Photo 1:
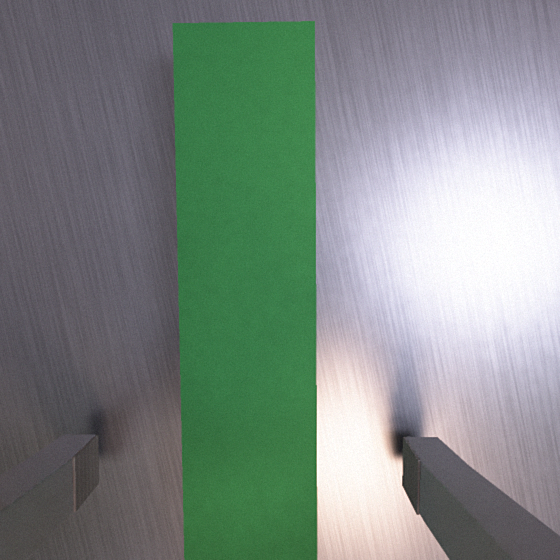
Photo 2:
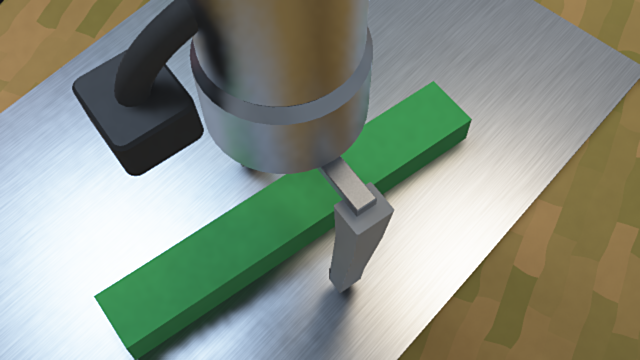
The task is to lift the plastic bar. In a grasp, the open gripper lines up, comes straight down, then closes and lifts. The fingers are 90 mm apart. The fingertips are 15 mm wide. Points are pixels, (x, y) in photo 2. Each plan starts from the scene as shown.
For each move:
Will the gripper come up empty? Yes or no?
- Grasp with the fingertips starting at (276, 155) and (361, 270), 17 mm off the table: No
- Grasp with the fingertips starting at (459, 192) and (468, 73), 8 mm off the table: Yes
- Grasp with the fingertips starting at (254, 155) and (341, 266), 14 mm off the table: No
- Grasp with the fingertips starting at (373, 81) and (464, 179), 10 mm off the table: No
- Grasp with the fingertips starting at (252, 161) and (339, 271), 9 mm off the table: No
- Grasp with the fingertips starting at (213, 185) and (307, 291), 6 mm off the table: No
